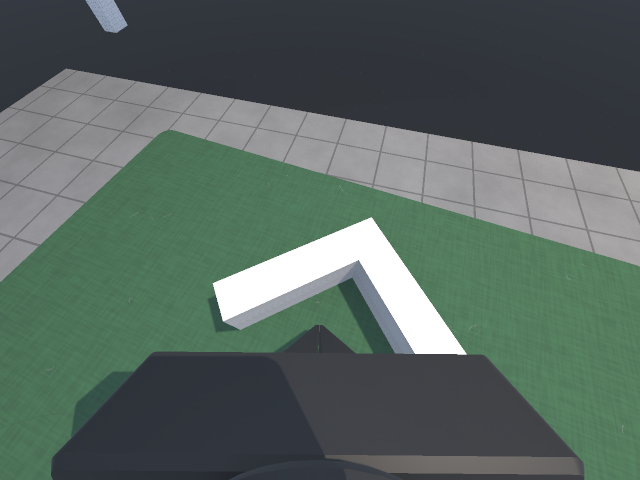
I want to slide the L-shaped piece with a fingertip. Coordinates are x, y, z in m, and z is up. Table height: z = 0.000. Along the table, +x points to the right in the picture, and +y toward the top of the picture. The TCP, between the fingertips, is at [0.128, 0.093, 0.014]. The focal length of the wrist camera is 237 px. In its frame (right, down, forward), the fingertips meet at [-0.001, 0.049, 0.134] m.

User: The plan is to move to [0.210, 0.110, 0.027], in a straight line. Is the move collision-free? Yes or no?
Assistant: No

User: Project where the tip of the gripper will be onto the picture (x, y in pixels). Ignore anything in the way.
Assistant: [467, 291]
